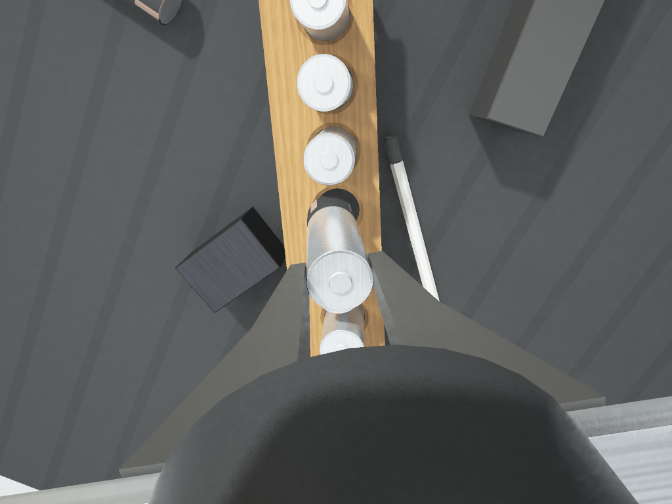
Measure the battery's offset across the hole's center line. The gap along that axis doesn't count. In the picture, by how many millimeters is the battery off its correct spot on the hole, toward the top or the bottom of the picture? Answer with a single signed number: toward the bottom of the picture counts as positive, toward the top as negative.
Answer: -2 mm
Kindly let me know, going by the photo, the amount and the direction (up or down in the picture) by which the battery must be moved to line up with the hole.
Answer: Down, 2 mm
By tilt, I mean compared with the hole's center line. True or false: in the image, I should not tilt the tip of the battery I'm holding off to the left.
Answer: True
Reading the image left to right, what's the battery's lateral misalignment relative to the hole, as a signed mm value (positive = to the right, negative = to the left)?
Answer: -2 mm
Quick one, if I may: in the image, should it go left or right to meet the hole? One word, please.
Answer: right
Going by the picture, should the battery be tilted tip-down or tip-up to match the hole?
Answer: tip-down
